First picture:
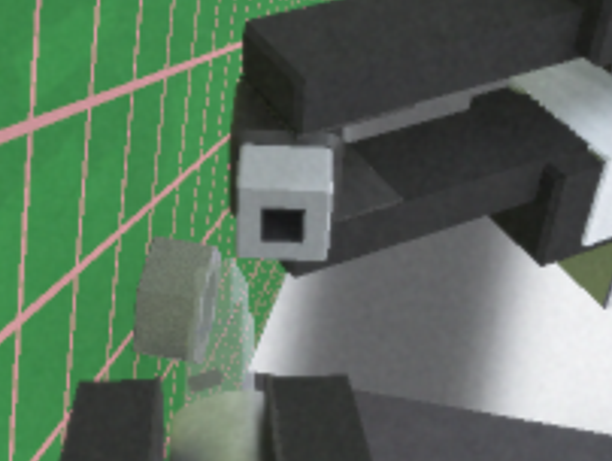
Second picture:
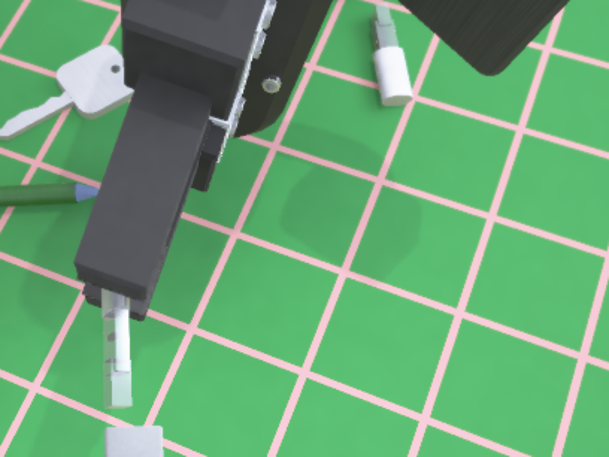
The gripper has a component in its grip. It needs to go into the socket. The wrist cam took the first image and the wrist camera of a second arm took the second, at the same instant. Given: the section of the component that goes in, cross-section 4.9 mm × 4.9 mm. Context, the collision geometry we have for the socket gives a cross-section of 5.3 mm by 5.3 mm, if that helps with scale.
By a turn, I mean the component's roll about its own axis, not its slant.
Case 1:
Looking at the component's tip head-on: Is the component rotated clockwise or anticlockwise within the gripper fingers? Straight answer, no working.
clockwise
